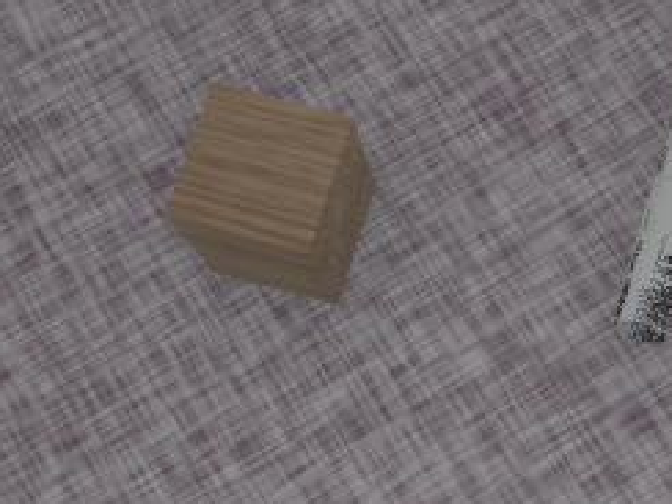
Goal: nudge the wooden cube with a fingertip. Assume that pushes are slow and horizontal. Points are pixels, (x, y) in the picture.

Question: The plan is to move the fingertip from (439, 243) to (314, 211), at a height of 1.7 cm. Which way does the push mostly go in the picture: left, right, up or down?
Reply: left

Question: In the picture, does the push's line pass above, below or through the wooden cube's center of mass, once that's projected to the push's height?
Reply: Through it

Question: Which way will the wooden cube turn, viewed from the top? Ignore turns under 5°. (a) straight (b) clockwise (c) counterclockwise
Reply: a
